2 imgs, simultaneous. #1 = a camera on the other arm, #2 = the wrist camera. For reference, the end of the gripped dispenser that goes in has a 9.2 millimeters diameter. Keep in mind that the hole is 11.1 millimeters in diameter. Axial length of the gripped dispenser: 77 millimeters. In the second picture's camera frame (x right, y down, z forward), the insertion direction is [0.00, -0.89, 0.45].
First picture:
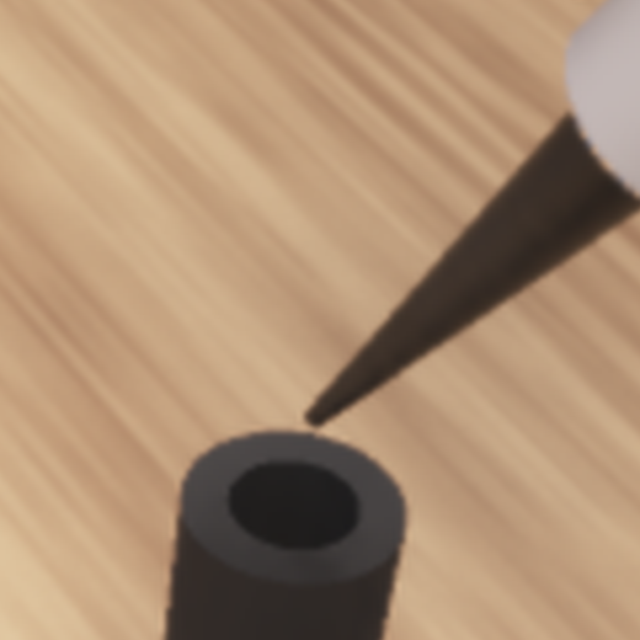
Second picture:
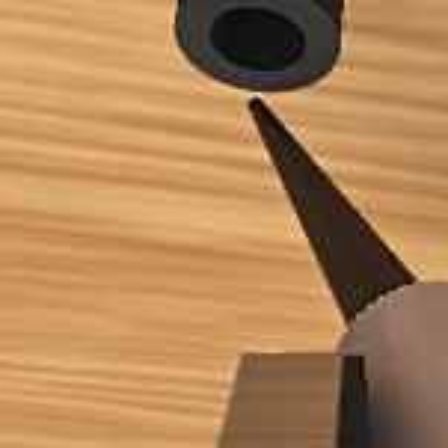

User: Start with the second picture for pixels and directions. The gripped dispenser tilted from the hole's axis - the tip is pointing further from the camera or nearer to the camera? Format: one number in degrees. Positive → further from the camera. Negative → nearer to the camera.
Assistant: 18
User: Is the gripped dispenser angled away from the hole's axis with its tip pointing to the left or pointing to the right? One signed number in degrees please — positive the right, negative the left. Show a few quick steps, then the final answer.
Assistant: Tip at (254, 103)
30 mm back along its center line: (365, 277)
If it were straight, that would be at (229, 338)
The difference has a component of 125.8 px to the right
At about 10.02 px/mm, that's 125.8 / 10.02 = 12.6 mm
Its tail end leans asin(12.6 / 30) = 25° that way, so its tip points to the left
=> -25
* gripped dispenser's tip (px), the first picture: (313, 419)
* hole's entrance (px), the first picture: (294, 504)
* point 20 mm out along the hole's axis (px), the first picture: (326, 306)
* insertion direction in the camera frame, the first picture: [-0.06, 0.65, 0.76]
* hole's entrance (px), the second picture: (258, 40)
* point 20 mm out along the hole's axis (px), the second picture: (242, 183)
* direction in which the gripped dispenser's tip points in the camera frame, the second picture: [-0.47, -0.69, 0.55]
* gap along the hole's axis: 9.2 mm
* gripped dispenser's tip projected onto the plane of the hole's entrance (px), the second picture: (261, 39)
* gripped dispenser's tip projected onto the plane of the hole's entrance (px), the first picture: (298, 506)
